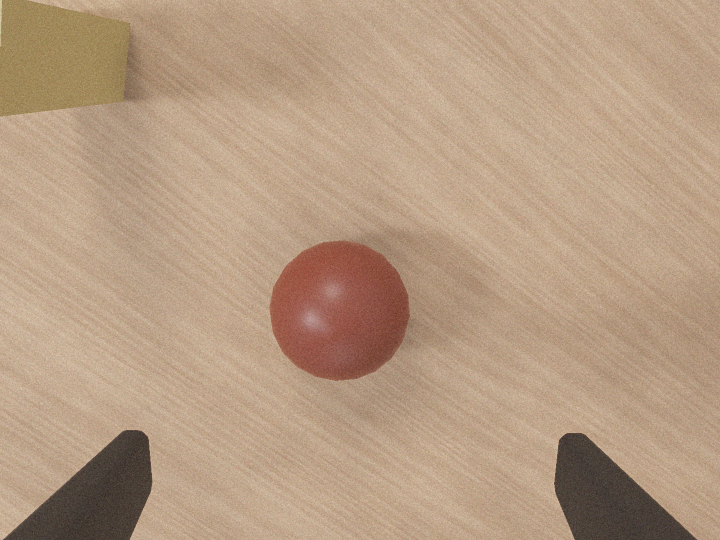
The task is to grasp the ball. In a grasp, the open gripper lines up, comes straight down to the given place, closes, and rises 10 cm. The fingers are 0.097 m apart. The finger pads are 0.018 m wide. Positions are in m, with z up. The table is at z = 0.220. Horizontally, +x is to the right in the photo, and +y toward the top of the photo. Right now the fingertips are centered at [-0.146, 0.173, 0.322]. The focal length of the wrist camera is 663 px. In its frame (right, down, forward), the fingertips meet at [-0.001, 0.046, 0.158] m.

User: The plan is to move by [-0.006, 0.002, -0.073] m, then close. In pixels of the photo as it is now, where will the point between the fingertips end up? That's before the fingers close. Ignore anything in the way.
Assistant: [337, 336]

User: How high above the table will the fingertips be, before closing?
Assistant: 0.029 m

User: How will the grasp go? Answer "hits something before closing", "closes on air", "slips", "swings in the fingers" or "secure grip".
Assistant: secure grip

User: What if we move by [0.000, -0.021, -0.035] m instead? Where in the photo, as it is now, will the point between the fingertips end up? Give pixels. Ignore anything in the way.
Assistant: [354, 457]

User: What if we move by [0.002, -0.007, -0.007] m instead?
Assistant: [363, 468]
